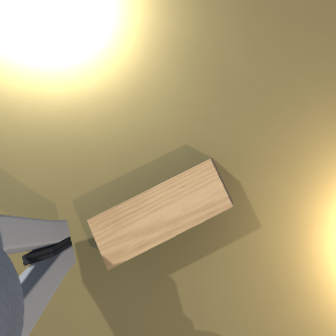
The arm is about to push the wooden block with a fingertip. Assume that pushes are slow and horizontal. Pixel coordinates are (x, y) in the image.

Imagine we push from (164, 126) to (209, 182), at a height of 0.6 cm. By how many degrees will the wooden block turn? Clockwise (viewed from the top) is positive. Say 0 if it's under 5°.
35
